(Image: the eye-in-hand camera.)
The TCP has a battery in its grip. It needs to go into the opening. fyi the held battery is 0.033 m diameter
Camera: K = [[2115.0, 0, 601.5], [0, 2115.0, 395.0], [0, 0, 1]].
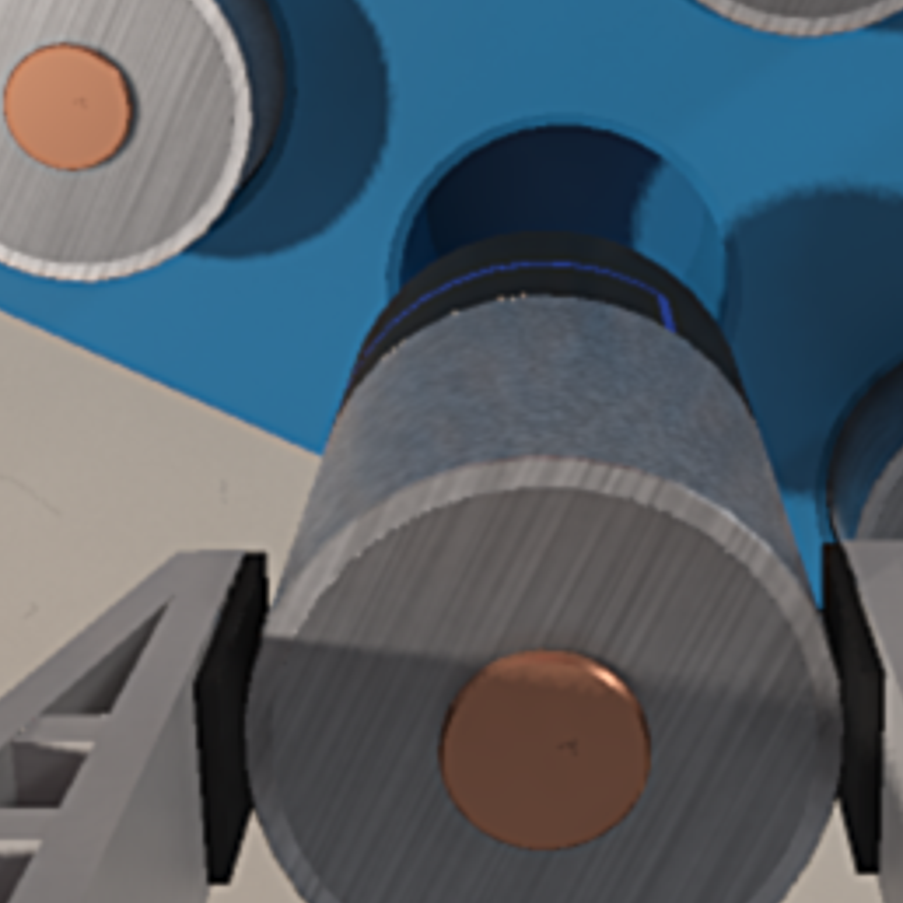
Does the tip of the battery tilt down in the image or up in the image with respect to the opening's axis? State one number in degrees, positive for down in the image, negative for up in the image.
1

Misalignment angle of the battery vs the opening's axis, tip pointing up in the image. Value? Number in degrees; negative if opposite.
-1

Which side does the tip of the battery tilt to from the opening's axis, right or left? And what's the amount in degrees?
Left, 1°

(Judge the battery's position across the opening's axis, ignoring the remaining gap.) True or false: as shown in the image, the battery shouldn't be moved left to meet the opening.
True

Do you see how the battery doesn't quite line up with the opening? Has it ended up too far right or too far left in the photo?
It's ended up too far left.
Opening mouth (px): (564, 290)
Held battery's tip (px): (545, 426)
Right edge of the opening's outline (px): (729, 290)
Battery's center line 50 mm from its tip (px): (545, 666)
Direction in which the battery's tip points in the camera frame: [-0.02, -0.27, 0.96]
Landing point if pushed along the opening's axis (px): (551, 291)
